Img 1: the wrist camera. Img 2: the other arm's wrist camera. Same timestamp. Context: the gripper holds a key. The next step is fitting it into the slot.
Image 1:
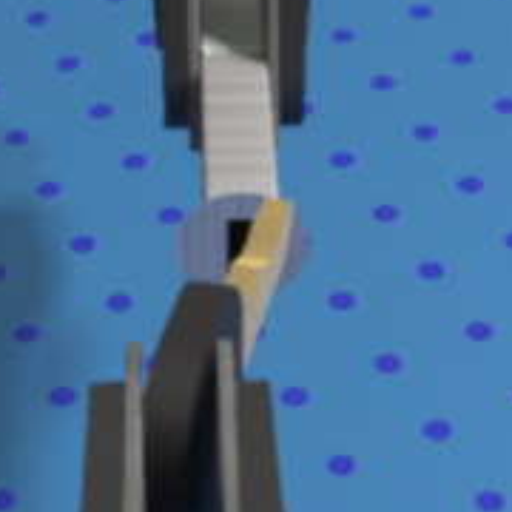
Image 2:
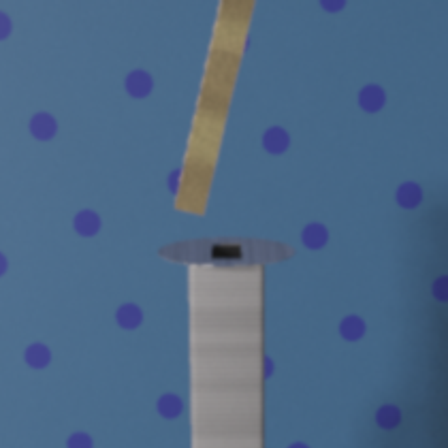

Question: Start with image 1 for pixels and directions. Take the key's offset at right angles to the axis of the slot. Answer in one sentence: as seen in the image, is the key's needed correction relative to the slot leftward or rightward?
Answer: Its needed correction is leftward.
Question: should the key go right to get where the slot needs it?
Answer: no
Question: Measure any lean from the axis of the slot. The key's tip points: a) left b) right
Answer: b
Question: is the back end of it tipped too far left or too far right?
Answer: left
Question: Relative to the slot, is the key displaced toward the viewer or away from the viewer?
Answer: Toward the viewer
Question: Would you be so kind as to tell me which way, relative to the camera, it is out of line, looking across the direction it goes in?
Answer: Toward the camera
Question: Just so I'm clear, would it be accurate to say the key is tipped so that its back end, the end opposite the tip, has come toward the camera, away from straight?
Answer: Yes
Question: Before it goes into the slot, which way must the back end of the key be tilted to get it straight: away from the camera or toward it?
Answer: The back end must be tilted 7° away from the camera.
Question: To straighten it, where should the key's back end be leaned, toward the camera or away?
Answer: It should be leaned away from the camera.
